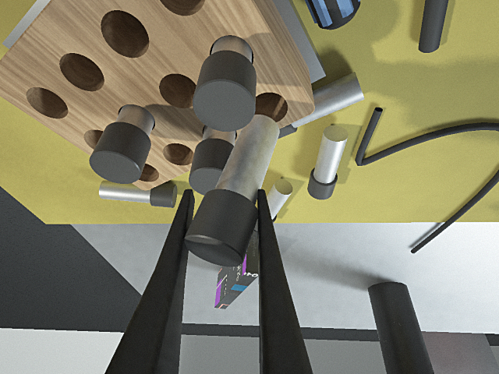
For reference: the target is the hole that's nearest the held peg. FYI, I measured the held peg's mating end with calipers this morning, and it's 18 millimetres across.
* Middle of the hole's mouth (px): (268, 108)
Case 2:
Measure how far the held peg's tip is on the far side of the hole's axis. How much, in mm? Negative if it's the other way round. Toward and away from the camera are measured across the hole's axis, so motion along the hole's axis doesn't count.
2.1
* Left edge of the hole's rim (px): (249, 109)
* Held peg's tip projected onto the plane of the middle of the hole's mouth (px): (262, 112)
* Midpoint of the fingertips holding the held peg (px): (225, 194)
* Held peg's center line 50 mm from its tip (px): (229, 211)
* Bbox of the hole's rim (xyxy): [249, 92, 287, 123]
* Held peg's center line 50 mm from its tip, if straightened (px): (260, 214)
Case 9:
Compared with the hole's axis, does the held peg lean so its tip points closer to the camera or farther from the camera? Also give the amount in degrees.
Closer, 1 degree
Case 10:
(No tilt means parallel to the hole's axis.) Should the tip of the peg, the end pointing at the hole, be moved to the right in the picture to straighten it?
No
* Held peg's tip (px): (261, 129)
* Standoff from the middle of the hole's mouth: 13.5 mm
